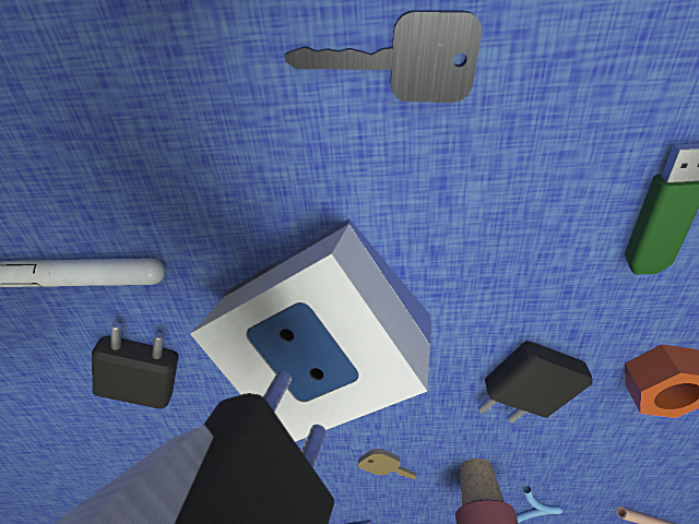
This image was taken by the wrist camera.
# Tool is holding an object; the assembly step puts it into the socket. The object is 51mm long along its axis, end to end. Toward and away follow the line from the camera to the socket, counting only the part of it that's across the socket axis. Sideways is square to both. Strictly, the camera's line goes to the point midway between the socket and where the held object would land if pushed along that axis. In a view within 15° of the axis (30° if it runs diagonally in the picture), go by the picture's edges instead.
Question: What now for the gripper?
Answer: Swing the object's rear end 3 degrees toward the camera, pivoting on its tip. Roll it 6 degrees counterclockwise, as seen from its rear end. Move the object 6 mm left and 18 mm away from the camera. Then guide it straight in.
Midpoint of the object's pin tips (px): (302, 403)
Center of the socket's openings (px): (301, 355)
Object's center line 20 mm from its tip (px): (273, 463)
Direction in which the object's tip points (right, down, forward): [0.24, -0.43, 0.87]
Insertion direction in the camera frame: [0.19, -0.41, 0.89]
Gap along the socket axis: 39 mm
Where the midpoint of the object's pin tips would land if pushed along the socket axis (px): (334, 325)
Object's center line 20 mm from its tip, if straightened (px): (277, 462)
